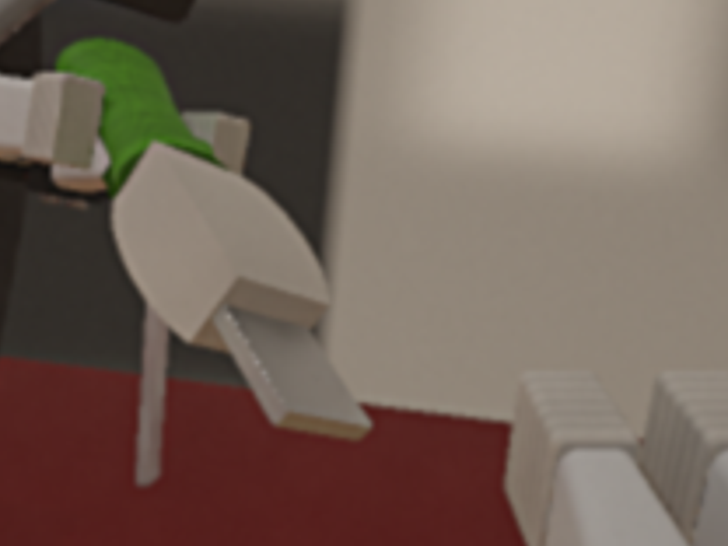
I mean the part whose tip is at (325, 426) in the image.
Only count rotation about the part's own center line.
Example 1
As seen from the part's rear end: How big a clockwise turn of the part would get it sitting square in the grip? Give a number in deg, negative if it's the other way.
9.3
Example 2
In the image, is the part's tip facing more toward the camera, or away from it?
toward
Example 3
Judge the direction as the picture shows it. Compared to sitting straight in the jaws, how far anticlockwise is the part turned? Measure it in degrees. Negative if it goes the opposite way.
-9.3
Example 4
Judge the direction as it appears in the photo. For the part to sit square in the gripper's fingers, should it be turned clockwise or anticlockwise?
anticlockwise
